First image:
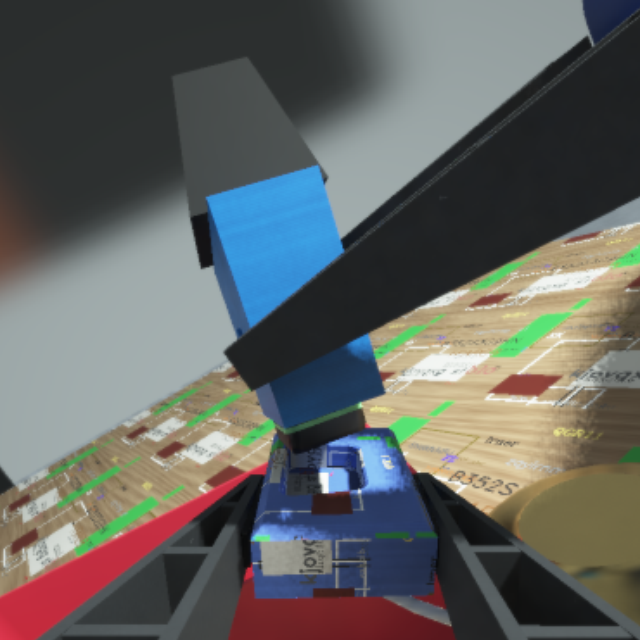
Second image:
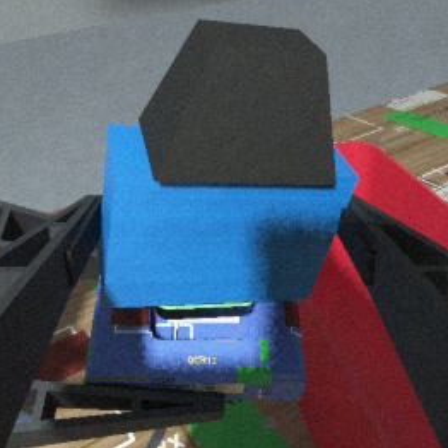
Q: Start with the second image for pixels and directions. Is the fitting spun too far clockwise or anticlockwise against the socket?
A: anticlockwise

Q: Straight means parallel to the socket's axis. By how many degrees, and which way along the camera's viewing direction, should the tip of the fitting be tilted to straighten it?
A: 16° away from the camera

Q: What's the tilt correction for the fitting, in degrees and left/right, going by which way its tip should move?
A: 12° right
